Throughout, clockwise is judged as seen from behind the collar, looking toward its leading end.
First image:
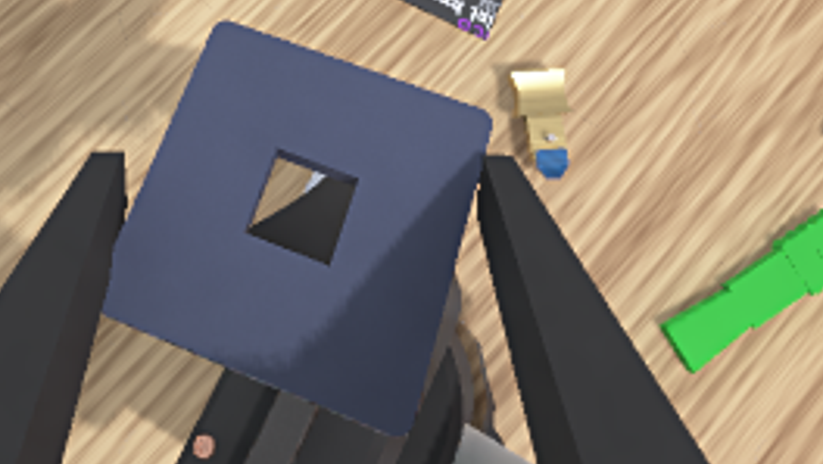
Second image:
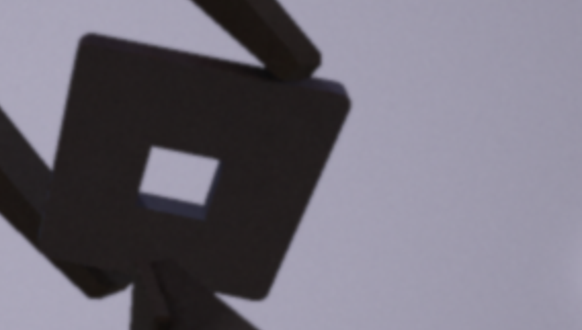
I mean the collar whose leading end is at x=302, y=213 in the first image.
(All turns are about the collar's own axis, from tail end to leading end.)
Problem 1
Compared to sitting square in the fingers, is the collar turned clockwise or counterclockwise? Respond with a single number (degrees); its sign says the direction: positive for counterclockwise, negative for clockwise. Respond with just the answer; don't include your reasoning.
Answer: -20
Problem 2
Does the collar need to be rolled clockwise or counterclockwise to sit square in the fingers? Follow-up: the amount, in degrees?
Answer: counterclockwise, 20°
